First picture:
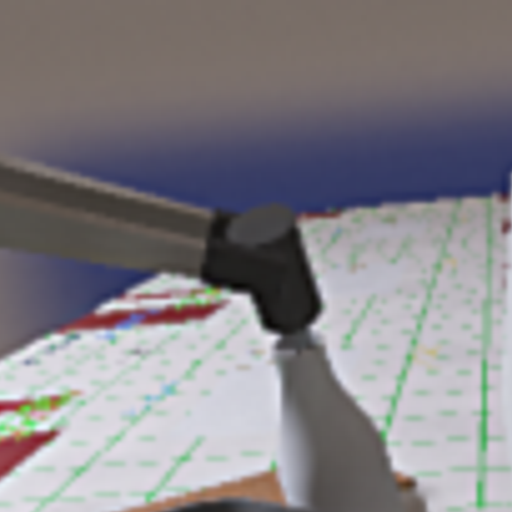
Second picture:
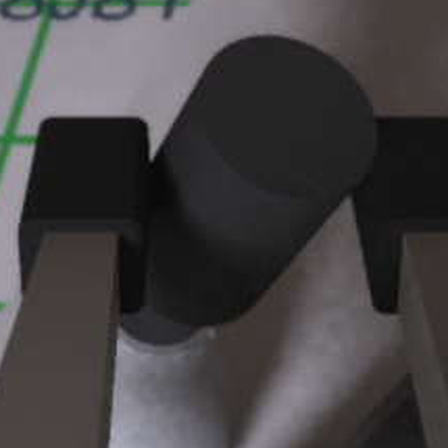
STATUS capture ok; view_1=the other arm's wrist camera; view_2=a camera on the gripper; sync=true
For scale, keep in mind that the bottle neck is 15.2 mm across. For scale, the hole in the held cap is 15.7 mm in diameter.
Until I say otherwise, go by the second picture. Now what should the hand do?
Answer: Swing the held cap's rear end 9° left, pivoting on its leading end. Shift the held cap 2.1 mm left and 1.9 mm towards the camera. Then slide it straight on.
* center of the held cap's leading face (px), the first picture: (291, 314)
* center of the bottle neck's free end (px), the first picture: (295, 340)
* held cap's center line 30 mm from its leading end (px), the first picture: (261, 224)
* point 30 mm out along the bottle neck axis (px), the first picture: (266, 245)
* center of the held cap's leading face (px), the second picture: (192, 251)
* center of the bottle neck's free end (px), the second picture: (159, 297)
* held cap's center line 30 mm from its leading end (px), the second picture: (288, 115)
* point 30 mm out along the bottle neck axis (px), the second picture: (197, 166)
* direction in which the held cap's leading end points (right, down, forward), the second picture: [-0.31, 0.52, 0.80]
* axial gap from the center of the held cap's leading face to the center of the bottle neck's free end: 9.4 mm
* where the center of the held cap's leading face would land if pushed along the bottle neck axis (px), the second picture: (180, 288)
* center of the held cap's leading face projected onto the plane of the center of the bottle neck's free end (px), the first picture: (300, 343)
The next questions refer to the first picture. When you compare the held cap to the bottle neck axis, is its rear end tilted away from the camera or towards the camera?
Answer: towards
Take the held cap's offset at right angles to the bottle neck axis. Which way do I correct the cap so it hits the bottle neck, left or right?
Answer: left
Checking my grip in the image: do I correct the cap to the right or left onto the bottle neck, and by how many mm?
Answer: Left, 1.1 mm
